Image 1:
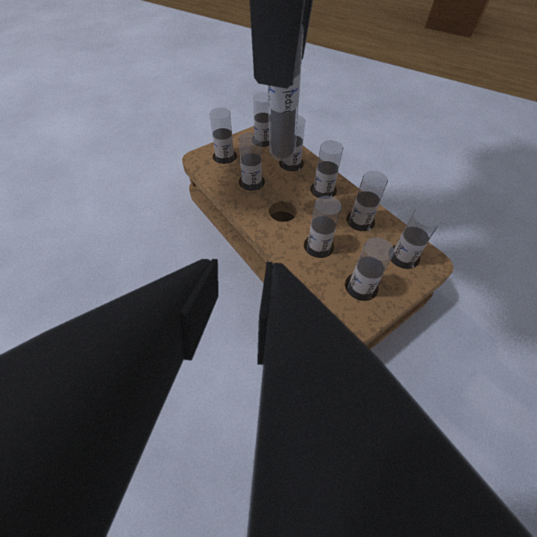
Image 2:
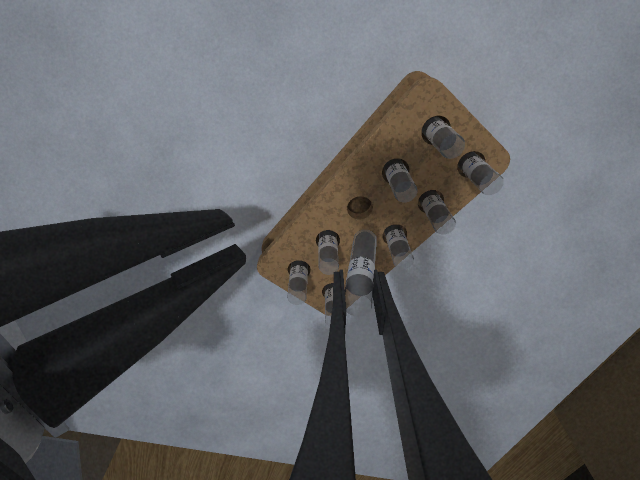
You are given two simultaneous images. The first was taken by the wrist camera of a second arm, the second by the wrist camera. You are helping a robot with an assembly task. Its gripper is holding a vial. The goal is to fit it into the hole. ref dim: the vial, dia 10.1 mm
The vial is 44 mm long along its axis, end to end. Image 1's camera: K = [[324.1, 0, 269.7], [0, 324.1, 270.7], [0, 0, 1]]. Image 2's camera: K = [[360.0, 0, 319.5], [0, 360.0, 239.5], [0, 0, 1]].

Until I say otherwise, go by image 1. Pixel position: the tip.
(282, 152)
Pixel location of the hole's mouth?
(282, 211)
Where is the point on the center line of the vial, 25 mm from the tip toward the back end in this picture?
(283, 94)
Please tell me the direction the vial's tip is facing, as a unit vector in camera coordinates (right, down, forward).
[0.02, 0.42, 0.91]
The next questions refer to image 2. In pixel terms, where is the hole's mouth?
(359, 208)
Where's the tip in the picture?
(365, 238)
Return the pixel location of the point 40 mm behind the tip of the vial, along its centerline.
(358, 297)
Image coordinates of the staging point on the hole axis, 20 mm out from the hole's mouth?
(363, 227)
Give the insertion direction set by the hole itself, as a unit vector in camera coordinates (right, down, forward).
[0.00, -0.53, 0.85]
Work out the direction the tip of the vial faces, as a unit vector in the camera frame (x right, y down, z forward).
[0.17, -0.52, 0.83]
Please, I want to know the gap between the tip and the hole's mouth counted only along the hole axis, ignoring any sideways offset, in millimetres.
33 mm
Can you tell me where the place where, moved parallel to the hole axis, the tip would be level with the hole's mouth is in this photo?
(358, 205)
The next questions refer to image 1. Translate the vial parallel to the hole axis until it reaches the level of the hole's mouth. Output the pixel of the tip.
(279, 211)
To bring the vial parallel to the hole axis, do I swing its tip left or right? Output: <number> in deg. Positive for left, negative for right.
+2
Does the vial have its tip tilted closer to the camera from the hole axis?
No
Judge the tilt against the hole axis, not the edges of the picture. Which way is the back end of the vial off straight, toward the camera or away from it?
Toward the camera, by 10°.
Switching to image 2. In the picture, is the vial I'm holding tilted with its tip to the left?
No
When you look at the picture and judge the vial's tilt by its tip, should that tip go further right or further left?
The tip should go further left.
